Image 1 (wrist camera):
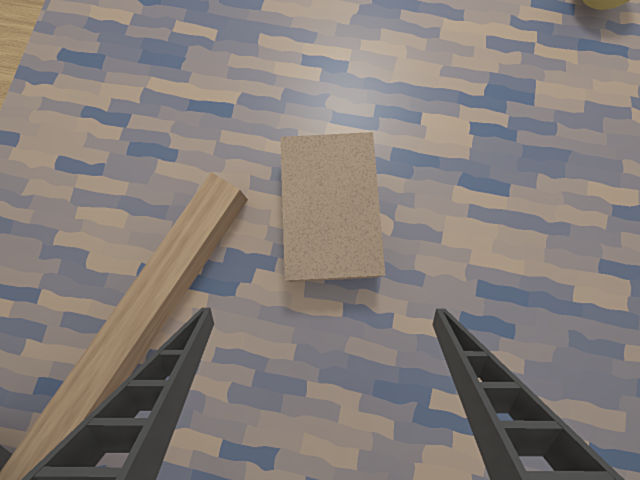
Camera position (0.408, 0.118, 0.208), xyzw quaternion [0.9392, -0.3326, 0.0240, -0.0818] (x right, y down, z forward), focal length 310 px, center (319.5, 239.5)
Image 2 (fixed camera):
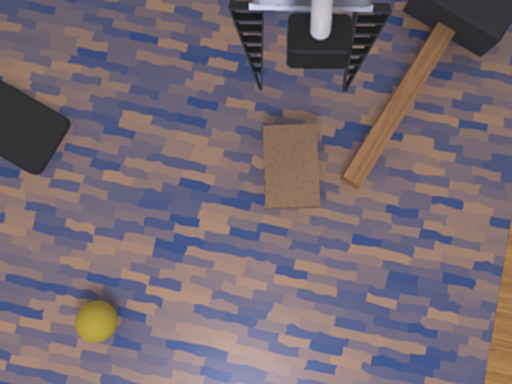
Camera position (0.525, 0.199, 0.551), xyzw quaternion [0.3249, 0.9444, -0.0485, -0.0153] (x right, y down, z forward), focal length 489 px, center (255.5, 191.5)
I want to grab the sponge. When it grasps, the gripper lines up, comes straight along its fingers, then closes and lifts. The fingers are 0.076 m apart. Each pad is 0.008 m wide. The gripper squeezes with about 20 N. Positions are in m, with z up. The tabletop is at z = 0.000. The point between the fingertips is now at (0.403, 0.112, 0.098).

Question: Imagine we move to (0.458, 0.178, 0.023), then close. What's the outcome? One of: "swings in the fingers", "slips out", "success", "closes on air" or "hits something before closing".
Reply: success

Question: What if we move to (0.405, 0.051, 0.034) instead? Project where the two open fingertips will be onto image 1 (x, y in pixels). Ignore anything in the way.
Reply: (327, 397) and (473, 397)

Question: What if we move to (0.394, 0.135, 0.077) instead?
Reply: (180, 280) and (362, 281)

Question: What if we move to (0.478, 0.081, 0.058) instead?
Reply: (406, 260) and (564, 261)

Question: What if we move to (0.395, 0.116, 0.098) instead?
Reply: (188, 321) and (410, 321)
